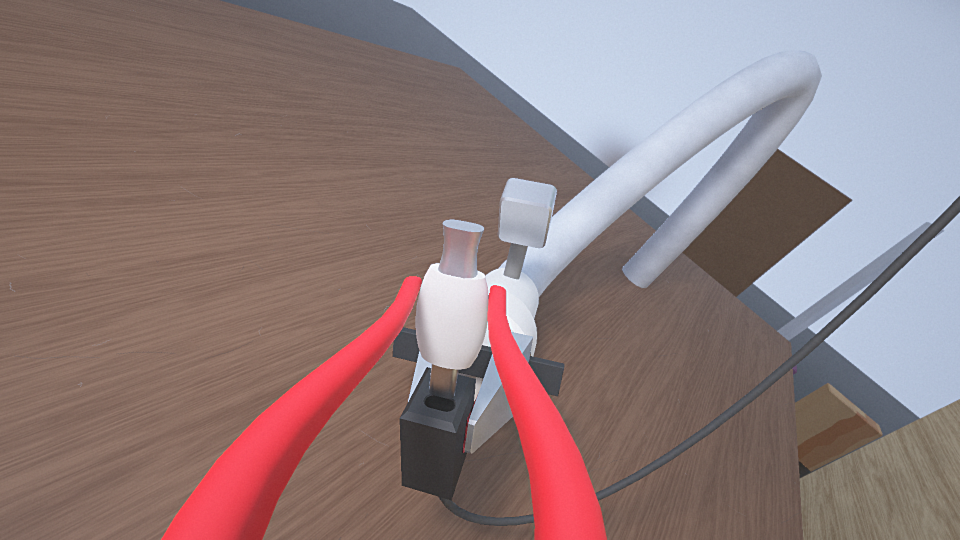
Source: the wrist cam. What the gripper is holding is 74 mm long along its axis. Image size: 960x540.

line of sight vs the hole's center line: 42°
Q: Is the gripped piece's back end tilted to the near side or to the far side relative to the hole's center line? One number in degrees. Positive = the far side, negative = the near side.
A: 6
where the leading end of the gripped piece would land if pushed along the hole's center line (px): (441, 398)
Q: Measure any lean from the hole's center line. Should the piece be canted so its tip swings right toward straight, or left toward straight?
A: Right
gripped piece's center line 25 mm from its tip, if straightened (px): (443, 347)
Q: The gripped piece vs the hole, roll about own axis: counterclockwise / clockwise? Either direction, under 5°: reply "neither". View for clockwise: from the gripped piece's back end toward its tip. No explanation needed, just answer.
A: neither
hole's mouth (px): (439, 402)
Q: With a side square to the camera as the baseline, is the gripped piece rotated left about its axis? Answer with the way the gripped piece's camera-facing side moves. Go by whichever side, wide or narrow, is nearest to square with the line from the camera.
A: yes
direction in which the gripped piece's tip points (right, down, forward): [-0.14, 0.91, 0.40]
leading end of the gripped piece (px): (441, 393)
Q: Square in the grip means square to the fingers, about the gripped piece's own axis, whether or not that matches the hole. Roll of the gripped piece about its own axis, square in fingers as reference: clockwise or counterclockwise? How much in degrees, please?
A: 8° clockwise
